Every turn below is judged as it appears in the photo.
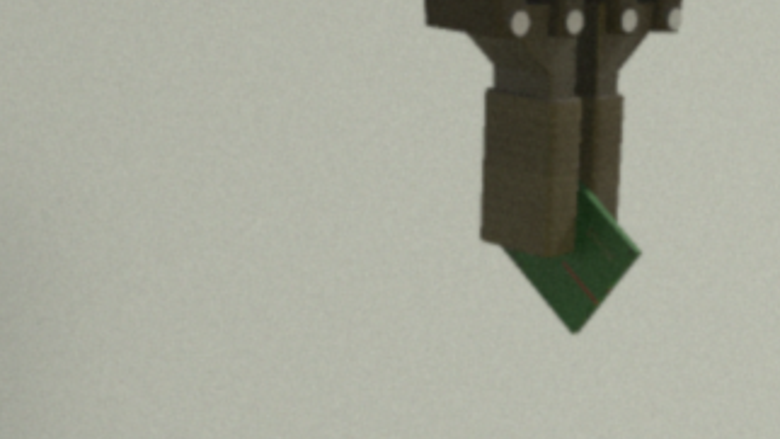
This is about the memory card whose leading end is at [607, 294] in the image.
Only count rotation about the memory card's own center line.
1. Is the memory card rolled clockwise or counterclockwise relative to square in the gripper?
clockwise
